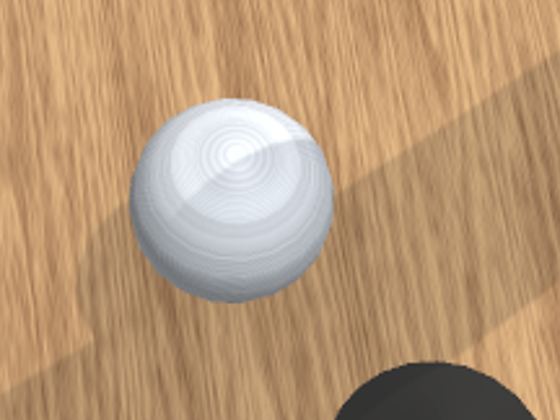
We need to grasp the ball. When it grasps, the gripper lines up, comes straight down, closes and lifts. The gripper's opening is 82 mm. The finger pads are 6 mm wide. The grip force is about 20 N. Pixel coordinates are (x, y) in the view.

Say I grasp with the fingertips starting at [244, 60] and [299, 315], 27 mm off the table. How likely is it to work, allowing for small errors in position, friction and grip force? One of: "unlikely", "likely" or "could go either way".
could go either way
